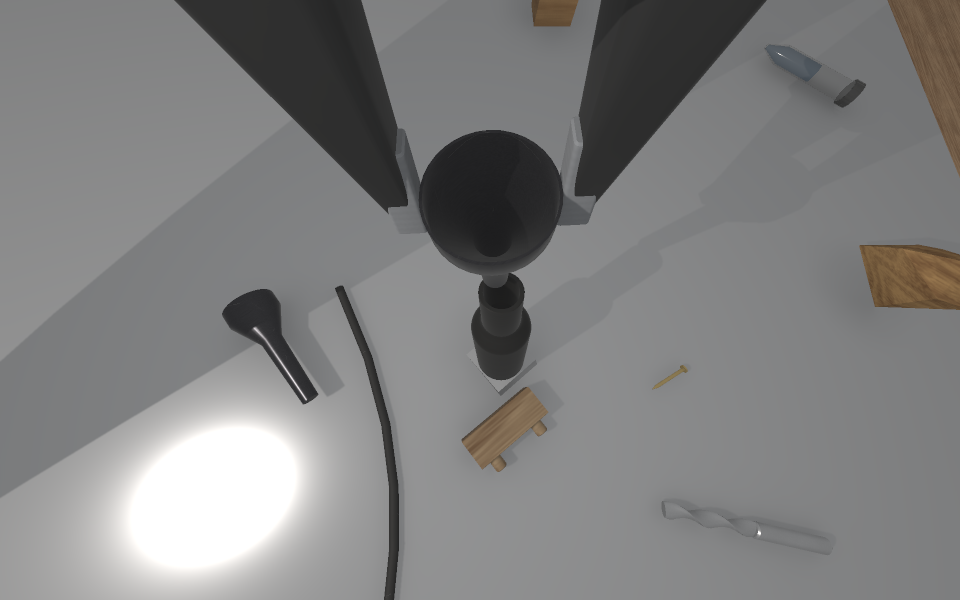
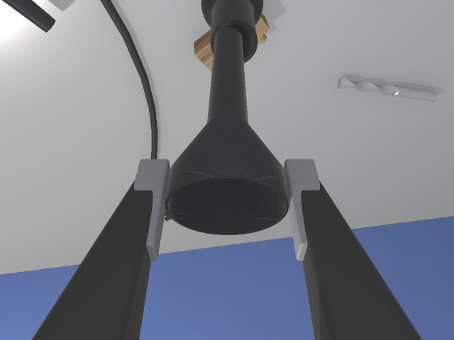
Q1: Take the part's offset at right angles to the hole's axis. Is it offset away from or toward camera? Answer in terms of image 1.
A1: Away
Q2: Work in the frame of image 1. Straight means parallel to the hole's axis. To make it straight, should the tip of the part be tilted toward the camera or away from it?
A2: The tip should be tilted 11° toward the camera.
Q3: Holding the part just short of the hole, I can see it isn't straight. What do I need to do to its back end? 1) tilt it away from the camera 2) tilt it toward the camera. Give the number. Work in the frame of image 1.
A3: 1
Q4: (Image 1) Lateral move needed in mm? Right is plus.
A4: 2.7 mm
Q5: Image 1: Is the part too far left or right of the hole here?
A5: left
